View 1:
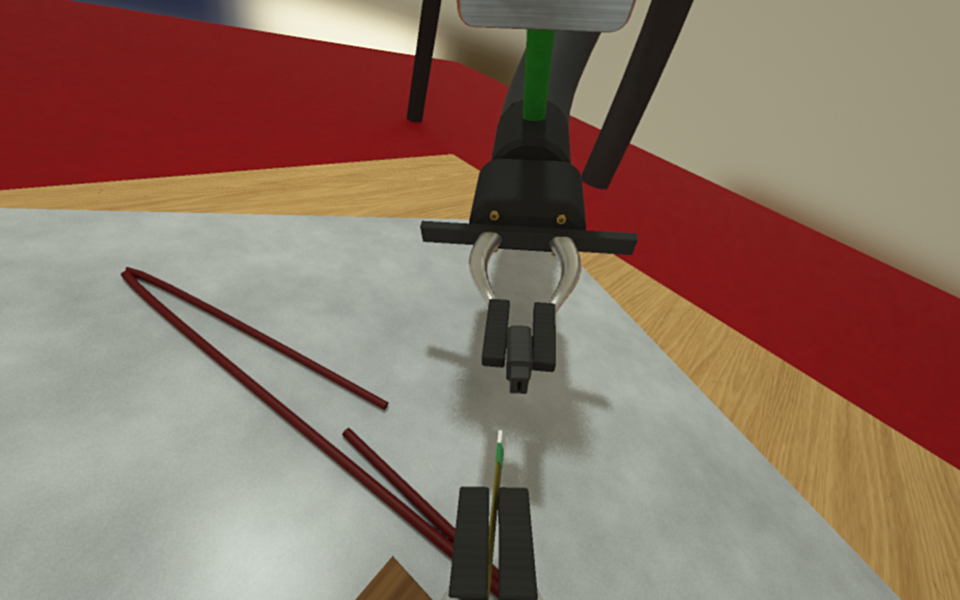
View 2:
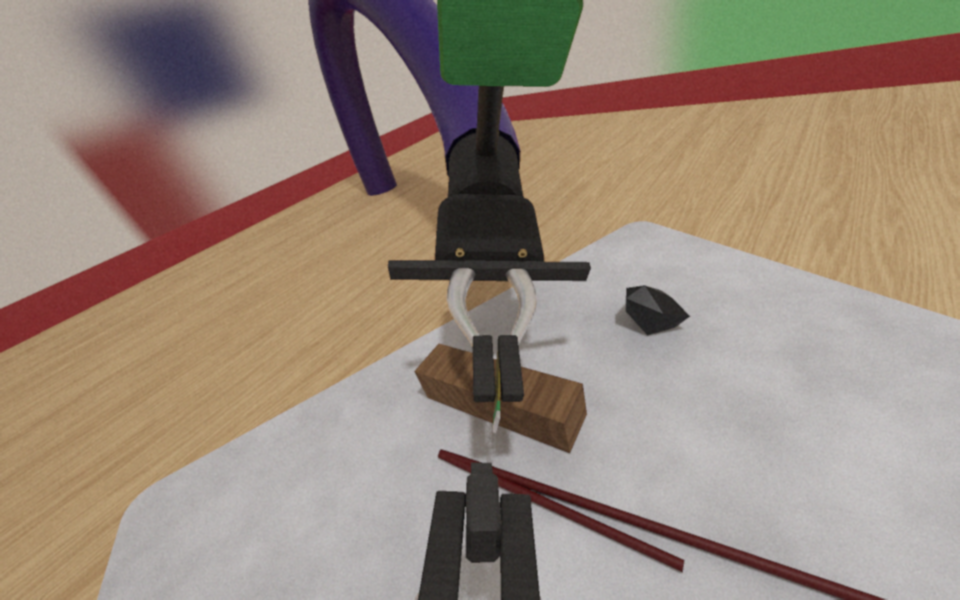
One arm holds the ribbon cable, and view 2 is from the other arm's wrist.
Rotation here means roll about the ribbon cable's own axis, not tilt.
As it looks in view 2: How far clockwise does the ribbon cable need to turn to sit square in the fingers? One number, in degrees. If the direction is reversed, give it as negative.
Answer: -10

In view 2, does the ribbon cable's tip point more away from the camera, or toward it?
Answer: Toward

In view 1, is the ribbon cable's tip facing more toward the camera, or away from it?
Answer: Away
